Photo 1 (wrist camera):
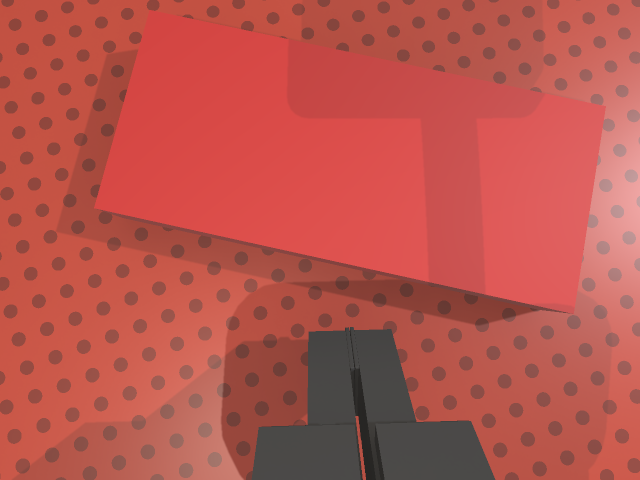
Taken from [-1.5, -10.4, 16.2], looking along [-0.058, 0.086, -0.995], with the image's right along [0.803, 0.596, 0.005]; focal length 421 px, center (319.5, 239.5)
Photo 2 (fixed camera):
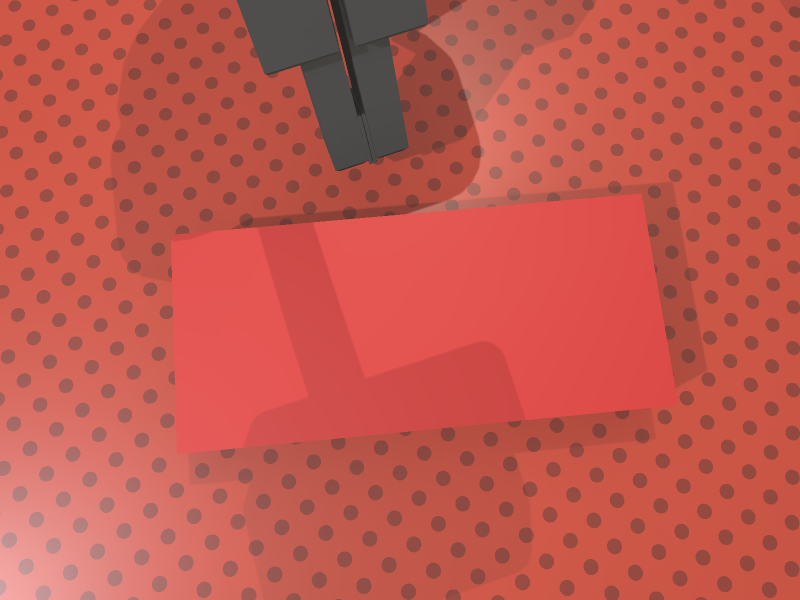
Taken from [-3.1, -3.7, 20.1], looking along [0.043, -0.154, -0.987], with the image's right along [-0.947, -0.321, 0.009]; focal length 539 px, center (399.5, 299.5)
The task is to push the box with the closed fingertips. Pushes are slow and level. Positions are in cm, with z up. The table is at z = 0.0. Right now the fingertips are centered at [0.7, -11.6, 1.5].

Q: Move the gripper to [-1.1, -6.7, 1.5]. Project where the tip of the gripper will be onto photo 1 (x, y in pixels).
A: [389, 206]

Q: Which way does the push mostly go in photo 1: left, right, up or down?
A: up

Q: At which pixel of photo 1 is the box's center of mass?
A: [351, 165]

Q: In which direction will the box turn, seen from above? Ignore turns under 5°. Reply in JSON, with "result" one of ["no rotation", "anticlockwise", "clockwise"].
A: {"result": "anticlockwise"}

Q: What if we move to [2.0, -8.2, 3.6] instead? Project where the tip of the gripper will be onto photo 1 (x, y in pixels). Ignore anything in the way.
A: [456, 295]
